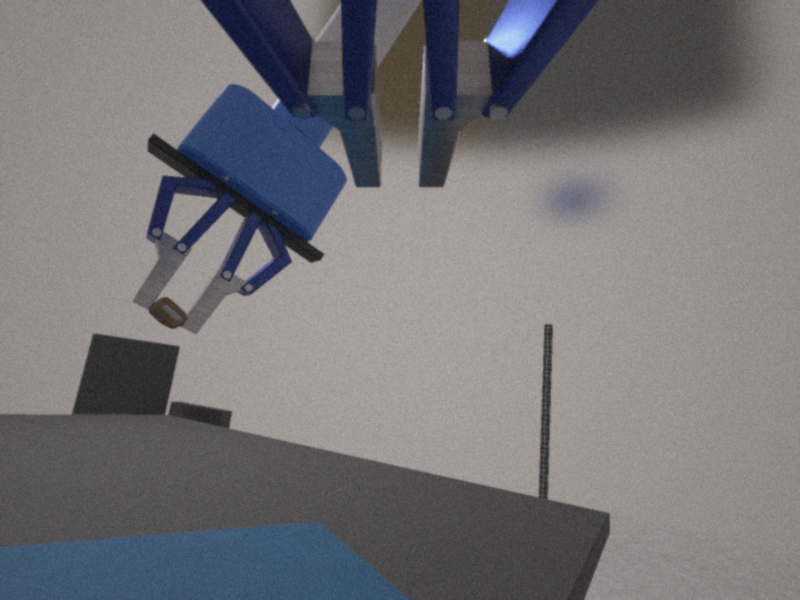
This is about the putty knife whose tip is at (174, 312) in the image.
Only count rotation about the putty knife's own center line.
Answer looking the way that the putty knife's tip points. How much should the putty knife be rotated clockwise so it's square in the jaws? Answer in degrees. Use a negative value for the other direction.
+15
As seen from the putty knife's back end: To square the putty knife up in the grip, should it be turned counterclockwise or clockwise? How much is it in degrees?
clockwise, 15°
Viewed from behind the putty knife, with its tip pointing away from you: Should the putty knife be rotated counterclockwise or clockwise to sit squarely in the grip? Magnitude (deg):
clockwise, 15°
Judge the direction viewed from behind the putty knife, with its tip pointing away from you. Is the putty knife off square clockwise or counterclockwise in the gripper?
counterclockwise
